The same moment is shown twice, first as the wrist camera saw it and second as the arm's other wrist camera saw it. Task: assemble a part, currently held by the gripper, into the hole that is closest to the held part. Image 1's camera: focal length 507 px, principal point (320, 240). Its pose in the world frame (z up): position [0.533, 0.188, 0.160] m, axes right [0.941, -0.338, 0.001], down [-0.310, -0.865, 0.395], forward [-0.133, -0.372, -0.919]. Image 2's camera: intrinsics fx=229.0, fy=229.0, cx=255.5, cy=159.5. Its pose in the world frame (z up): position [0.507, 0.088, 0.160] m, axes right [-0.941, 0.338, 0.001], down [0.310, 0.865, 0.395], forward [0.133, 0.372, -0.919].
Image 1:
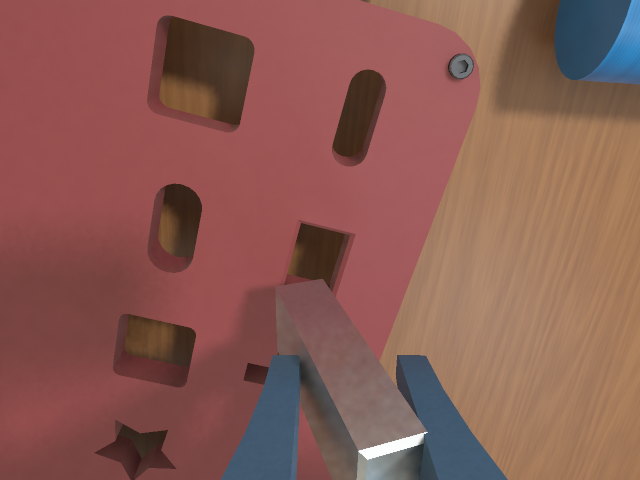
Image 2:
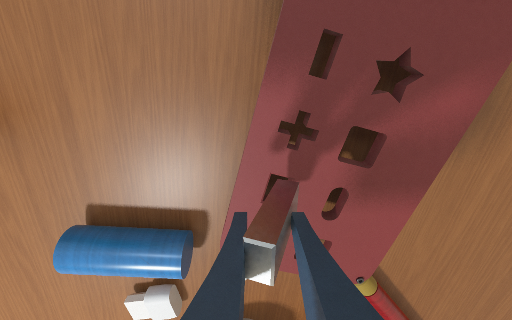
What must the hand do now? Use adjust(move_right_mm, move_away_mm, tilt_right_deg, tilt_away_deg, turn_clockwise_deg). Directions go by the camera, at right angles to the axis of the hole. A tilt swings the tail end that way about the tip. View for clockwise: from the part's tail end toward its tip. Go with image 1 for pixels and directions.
adjust(3.1, -5.0, -19, -2, 15)
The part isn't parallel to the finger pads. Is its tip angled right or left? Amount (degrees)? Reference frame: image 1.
Left, 19.0°
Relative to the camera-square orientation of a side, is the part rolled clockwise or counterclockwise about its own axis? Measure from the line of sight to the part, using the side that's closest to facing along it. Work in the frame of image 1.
Clockwise
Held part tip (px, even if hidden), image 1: (298, 312)
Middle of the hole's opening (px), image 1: (315, 264)
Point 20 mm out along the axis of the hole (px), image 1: (315, 315)
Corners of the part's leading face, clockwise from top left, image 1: (278, 287), (317, 281), (316, 335), (280, 343)
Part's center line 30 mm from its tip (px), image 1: (359, 426)
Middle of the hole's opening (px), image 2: (277, 191)
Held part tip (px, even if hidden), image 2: (287, 194)
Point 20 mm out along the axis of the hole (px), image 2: (281, 217)
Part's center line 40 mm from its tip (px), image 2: (257, 263)
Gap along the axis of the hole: 11.2 mm
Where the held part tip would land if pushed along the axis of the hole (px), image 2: (284, 182)
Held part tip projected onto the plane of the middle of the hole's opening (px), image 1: (300, 284)
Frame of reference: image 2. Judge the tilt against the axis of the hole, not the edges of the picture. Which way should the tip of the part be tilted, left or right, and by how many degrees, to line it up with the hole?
Left, 17.9 degrees
